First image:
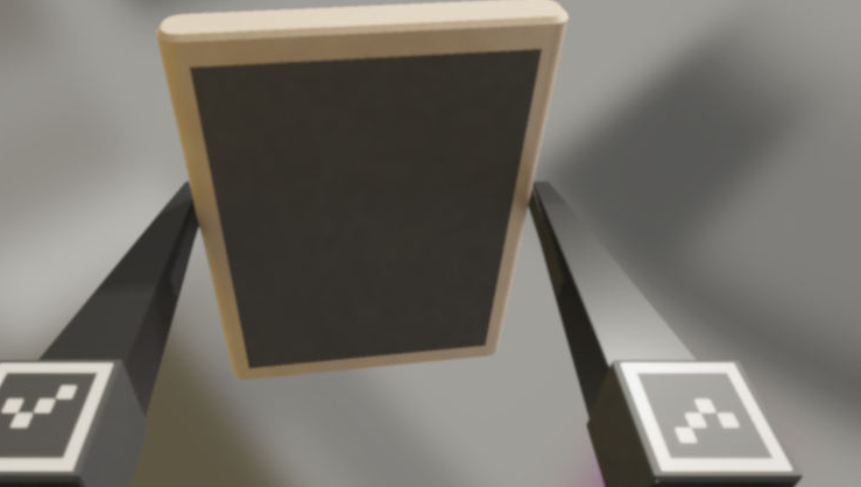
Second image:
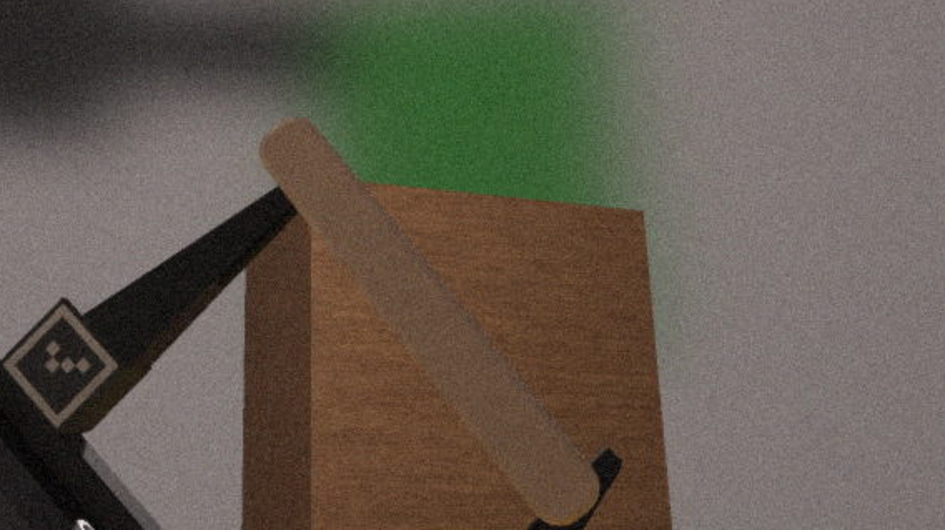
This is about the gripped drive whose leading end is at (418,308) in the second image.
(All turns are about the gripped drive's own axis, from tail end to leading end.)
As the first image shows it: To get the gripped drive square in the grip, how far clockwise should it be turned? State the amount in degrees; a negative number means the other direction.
6.8
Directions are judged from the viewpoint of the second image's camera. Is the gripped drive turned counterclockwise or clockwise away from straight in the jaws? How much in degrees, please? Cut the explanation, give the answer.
Clockwise, 6.8°
